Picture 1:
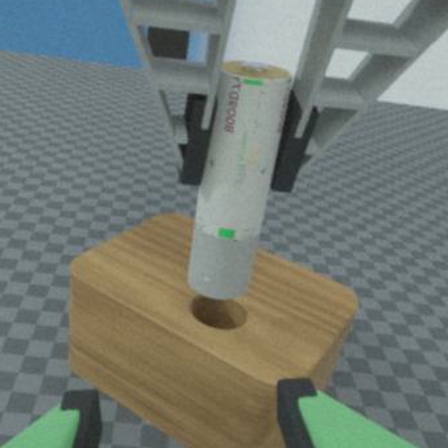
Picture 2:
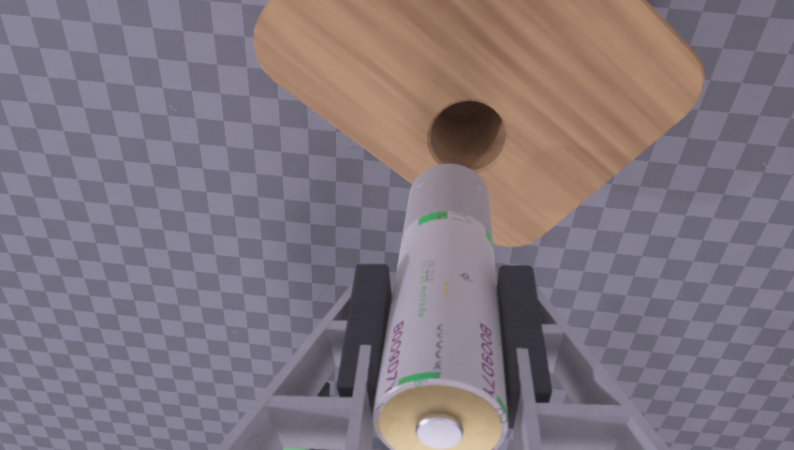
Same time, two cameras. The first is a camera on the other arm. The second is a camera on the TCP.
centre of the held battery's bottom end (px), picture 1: [217, 282]
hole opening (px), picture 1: [219, 309]
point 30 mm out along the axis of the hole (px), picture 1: [234, 241]
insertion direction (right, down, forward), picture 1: [-0.12, 0.82, 0.55]
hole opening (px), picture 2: [467, 138]
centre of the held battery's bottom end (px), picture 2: [448, 198]
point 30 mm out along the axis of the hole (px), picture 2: [472, 190]
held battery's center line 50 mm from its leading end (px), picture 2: [443, 334]
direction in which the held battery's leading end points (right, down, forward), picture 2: [0.09, -0.54, 0.84]
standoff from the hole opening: 19 mm
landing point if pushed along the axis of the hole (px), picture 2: [448, 166]
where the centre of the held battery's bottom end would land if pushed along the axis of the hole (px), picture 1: [209, 324]
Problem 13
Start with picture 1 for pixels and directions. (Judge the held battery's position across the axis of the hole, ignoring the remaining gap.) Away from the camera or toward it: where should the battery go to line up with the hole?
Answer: Away from it
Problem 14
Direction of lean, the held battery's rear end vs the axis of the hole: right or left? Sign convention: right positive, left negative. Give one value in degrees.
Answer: -1
